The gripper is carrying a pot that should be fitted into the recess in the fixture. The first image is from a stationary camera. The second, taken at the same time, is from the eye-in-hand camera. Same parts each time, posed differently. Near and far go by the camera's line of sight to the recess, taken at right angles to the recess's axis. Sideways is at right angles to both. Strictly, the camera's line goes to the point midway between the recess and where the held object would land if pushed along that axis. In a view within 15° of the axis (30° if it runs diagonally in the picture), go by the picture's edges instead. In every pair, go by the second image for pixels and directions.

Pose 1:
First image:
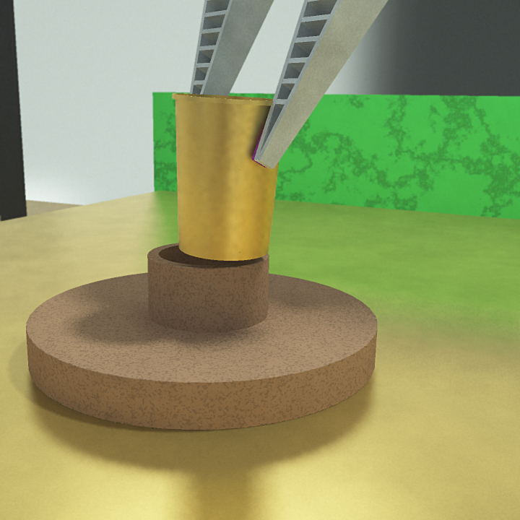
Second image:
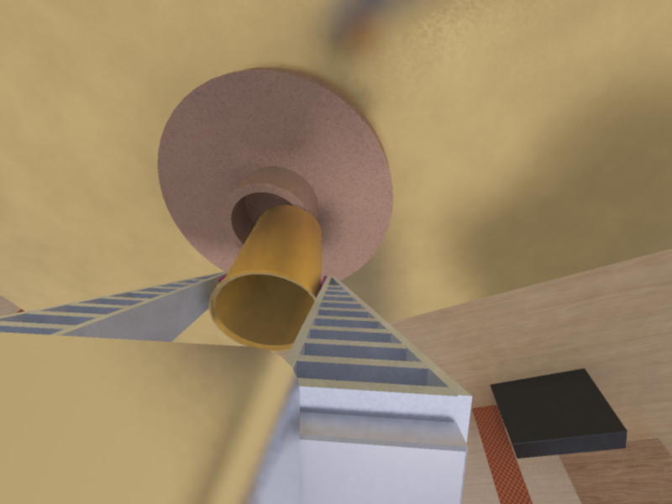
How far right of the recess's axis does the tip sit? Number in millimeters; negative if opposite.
15.3

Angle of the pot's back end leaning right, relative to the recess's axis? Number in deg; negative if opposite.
3

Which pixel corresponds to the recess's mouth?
[268, 226]

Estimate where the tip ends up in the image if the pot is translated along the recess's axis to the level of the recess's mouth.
[290, 230]

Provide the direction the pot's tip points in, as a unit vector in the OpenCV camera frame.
[0.02, -0.58, 0.81]

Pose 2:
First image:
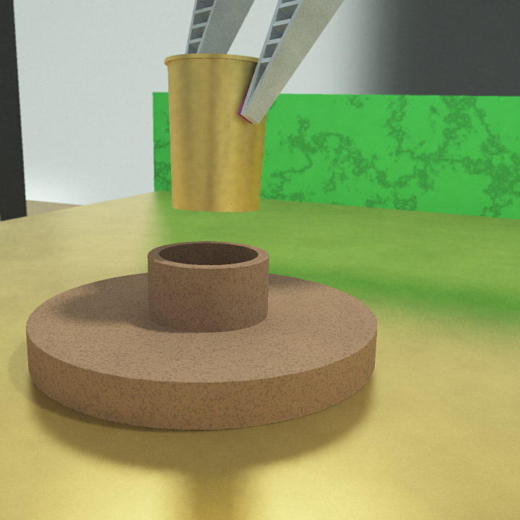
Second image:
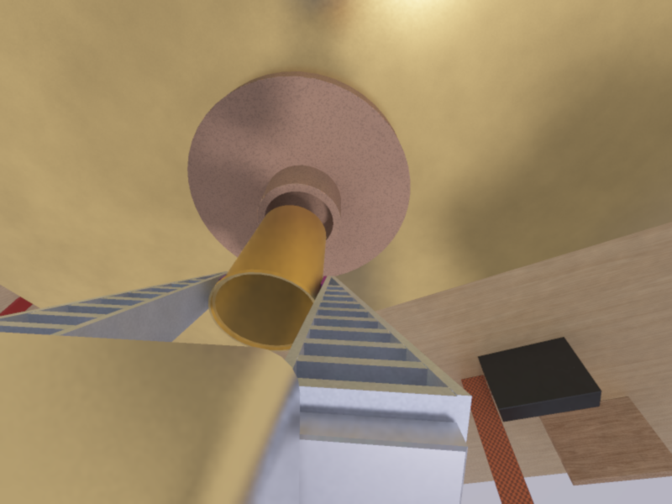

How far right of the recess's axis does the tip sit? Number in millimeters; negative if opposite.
-2.1

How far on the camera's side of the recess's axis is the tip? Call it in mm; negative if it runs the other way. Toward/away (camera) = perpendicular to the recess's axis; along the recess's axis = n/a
4.7

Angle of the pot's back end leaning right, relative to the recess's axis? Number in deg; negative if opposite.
-4

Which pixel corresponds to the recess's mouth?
[299, 222]

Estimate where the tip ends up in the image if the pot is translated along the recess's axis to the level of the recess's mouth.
[297, 216]

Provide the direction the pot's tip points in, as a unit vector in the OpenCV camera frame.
[0.07, -0.58, 0.81]

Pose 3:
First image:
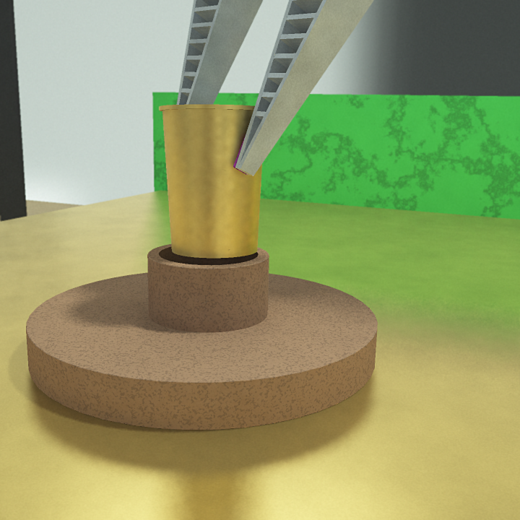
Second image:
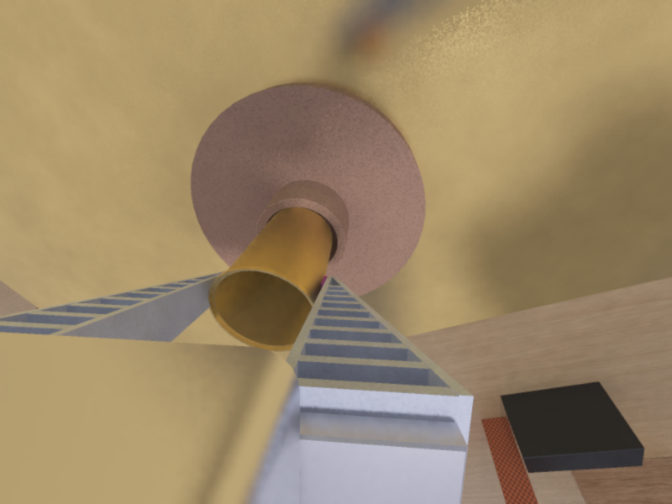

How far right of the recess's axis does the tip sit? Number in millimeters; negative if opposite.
-1.3

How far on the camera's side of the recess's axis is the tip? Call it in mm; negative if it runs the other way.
3.6

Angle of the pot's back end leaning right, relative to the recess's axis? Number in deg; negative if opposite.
-3

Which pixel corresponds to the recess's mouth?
[300, 240]

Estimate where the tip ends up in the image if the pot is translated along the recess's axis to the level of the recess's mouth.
[300, 236]

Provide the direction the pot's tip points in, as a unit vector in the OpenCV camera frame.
[0.14, -0.55, 0.82]

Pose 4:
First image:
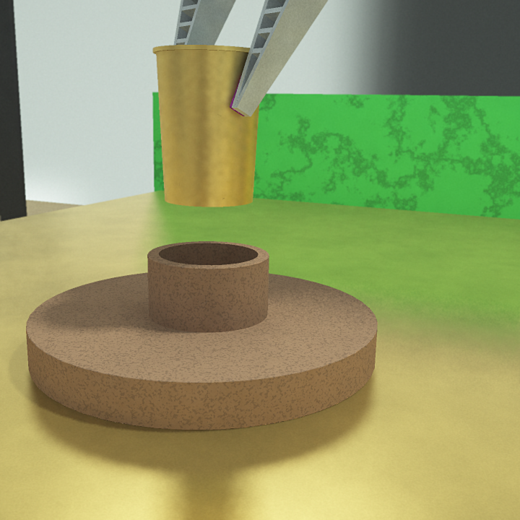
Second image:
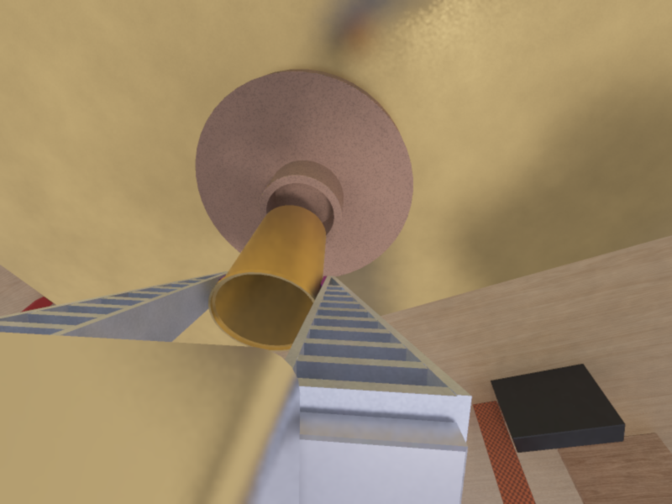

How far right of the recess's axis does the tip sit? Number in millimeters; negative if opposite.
0.0

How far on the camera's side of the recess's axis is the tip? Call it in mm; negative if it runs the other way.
0.0

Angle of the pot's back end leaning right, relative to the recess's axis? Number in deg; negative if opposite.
0

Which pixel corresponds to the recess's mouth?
[300, 215]

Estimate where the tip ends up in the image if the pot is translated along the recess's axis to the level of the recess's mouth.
[300, 215]

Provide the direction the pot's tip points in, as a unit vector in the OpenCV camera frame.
[0.07, -0.58, 0.81]

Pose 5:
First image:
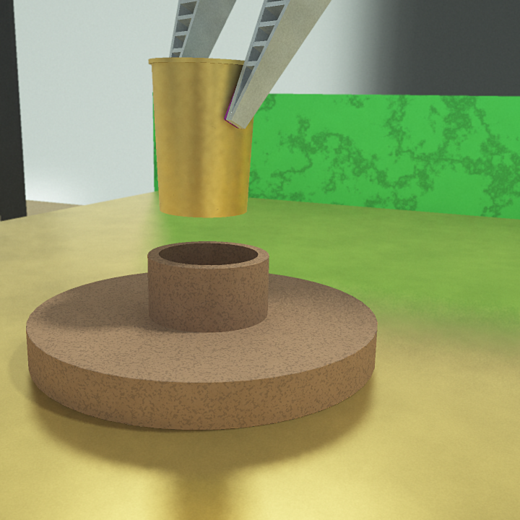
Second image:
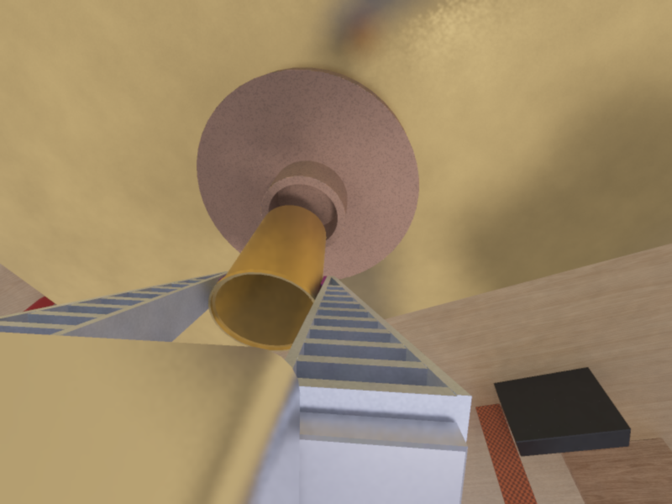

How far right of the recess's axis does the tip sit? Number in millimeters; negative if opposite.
-2.1

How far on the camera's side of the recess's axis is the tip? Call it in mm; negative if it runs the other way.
-2.4

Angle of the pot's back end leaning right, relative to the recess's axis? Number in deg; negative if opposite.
1

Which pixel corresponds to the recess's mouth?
[303, 217]

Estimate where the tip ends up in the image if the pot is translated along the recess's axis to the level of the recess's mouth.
[299, 218]

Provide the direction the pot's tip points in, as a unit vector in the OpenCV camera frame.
[0.07, -0.58, 0.81]
